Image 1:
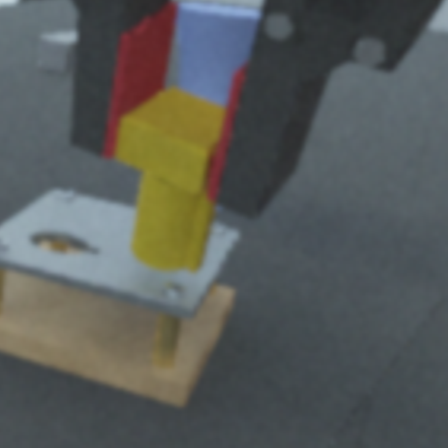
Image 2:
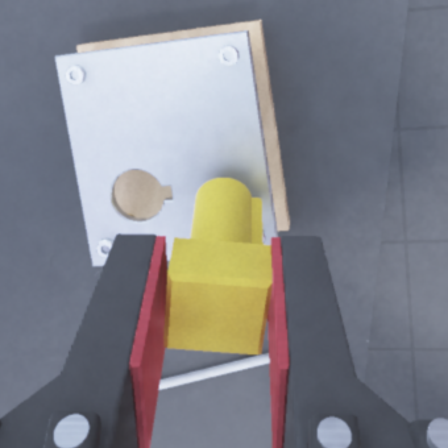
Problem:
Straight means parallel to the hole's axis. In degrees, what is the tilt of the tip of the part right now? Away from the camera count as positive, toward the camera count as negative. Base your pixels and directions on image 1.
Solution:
+18°
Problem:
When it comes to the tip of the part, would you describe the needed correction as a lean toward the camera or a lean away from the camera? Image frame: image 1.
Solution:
Toward
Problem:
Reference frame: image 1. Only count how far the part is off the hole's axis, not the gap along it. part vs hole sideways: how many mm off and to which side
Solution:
23 mm, right
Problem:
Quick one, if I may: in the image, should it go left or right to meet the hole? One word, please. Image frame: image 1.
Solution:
left
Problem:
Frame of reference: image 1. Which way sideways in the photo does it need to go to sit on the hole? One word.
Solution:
left
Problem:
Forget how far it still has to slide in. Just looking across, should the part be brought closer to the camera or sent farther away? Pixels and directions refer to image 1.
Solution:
farther away
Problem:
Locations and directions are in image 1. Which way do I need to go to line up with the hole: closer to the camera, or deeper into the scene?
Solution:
Deeper into the scene.
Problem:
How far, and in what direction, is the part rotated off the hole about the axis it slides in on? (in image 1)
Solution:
15 degrees clockwise
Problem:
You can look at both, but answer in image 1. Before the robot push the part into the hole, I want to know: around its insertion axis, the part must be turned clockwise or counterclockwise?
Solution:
Counterclockwise
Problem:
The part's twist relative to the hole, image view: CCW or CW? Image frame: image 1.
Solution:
CW
